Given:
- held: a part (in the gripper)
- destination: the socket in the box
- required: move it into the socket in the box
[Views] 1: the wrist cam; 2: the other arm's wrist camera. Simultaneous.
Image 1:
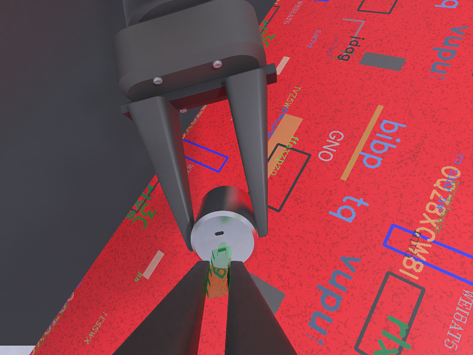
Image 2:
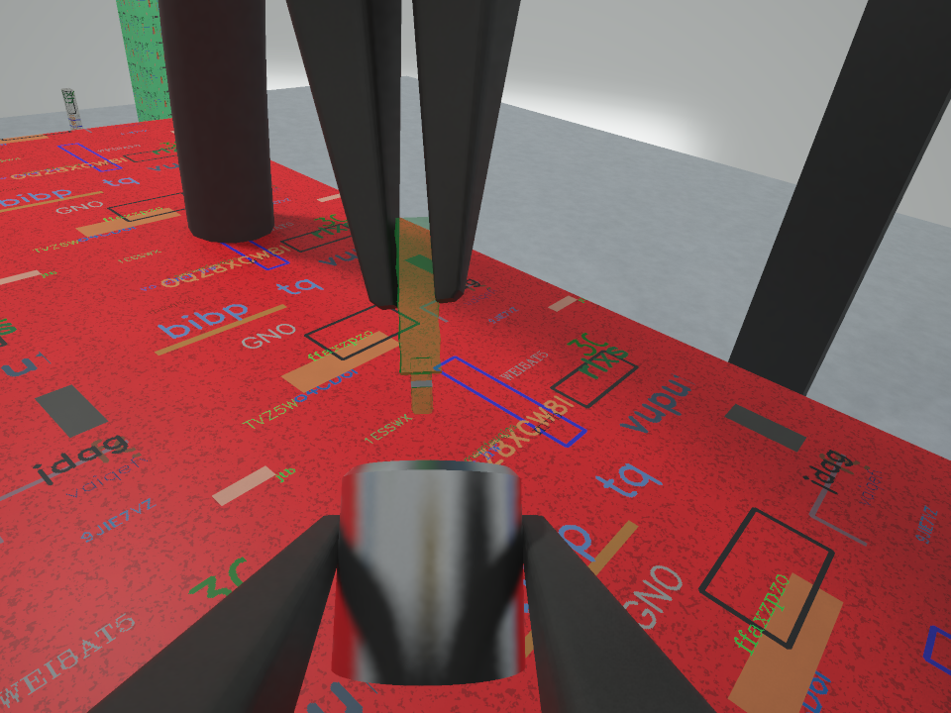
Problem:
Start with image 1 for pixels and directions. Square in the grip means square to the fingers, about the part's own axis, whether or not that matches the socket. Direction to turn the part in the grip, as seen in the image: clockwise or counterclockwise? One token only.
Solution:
clockwise
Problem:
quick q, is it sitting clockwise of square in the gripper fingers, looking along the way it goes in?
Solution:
no
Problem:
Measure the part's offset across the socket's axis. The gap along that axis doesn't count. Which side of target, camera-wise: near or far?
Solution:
Near.
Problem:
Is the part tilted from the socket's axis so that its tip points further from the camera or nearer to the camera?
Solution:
further
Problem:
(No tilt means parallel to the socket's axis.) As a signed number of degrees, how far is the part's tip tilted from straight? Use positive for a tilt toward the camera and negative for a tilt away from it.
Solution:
-8°
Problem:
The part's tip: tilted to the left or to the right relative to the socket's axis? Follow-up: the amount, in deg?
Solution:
0°
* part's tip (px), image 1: (222, 243)
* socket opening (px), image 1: (219, 233)
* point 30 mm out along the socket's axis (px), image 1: (213, 270)
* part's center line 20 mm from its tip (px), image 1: (220, 264)
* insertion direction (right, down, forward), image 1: [0.03, -0.35, 0.93]
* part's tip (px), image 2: (422, 413)
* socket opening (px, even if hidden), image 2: (434, 466)
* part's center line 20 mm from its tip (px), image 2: (418, 313)
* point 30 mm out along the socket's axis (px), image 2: (437, 318)
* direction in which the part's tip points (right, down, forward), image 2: [0.05, 0.98, -0.17]
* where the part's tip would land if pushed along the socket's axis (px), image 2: (421, 466)
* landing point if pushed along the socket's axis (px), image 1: (224, 232)
